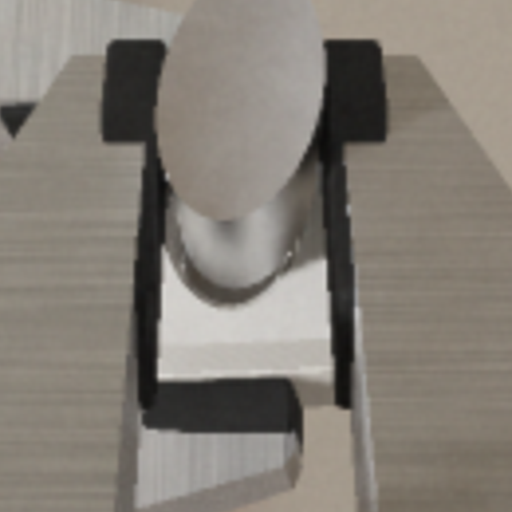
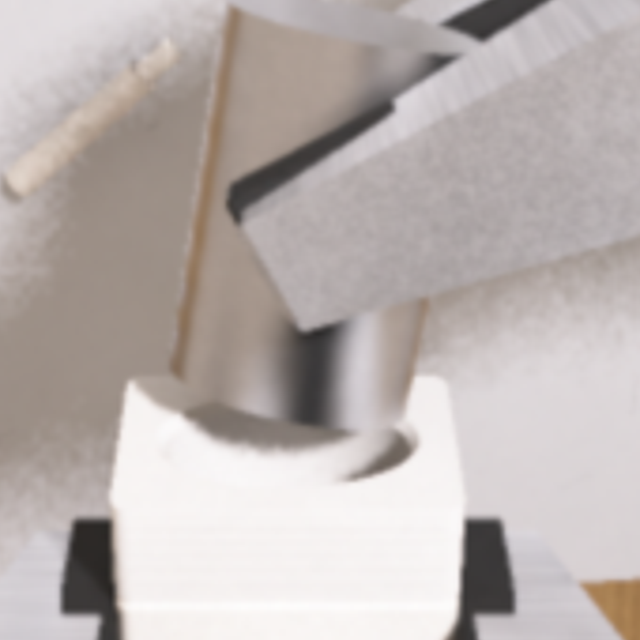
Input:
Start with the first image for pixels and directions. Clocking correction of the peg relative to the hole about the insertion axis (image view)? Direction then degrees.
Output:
CCW 13 deg
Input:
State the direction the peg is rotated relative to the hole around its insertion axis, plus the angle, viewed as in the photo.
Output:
clockwise, 13°
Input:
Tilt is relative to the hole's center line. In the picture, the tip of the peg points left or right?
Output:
left
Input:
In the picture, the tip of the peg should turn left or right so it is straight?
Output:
right
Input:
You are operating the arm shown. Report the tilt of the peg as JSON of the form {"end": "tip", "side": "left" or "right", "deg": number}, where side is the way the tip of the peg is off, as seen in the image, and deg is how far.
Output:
{"end": "tip", "side": "left", "deg": 3}
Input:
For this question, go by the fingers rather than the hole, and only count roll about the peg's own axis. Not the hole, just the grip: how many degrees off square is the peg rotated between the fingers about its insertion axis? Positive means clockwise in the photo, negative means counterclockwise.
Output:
12°
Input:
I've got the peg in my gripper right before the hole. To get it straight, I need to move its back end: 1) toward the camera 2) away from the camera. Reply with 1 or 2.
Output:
2
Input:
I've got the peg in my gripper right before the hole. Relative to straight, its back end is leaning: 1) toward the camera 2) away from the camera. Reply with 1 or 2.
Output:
1
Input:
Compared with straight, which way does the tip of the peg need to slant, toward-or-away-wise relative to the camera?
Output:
Toward the camera
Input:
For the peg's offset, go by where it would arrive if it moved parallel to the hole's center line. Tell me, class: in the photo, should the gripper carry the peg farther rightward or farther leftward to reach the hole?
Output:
It should carry it farther leftward.
